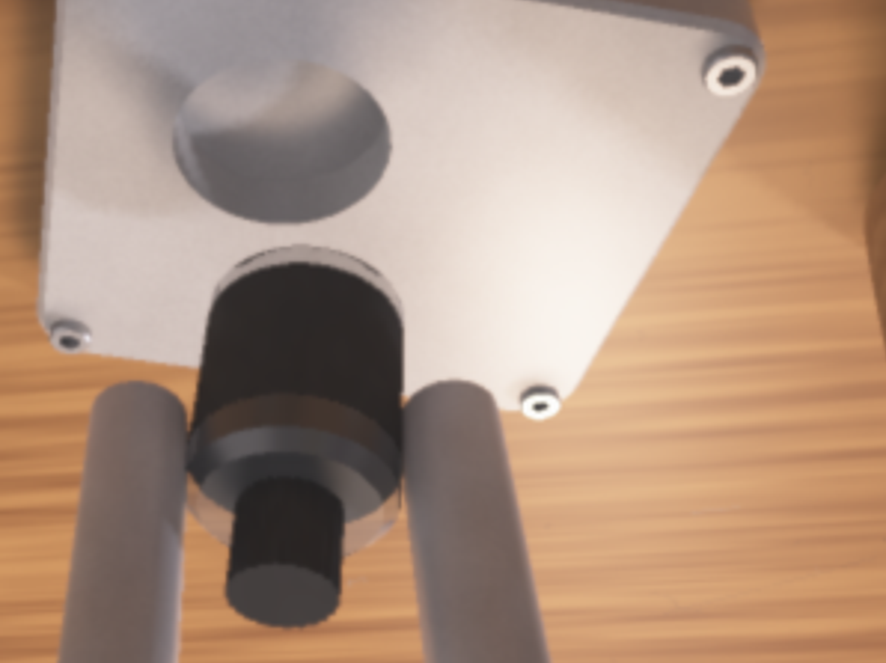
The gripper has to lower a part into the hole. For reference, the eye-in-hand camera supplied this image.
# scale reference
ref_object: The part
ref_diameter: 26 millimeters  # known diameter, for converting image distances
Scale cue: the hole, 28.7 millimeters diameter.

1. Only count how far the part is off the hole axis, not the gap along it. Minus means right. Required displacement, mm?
3.9 mm
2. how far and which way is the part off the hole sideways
3.9 mm right
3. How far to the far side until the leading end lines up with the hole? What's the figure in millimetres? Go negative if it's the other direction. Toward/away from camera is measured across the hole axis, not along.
-16.4
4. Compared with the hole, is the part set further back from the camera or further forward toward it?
Further back
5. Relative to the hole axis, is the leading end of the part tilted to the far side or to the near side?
Far side
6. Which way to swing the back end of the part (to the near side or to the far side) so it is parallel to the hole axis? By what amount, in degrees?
4 deg to the far side
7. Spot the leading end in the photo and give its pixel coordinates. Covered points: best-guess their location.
[307, 308]
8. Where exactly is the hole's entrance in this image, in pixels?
[281, 147]
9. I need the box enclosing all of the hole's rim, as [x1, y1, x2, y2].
[171, 58, 390, 224]
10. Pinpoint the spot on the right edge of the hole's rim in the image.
[391, 149]
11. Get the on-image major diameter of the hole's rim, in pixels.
219
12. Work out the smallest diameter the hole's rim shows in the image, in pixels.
165
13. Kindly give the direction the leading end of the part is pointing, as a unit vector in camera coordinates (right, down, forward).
[0.09, -0.74, 0.66]
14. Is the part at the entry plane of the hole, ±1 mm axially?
No
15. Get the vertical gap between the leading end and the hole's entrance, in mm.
13.4
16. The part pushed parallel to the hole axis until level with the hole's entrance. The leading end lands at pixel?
[308, 236]
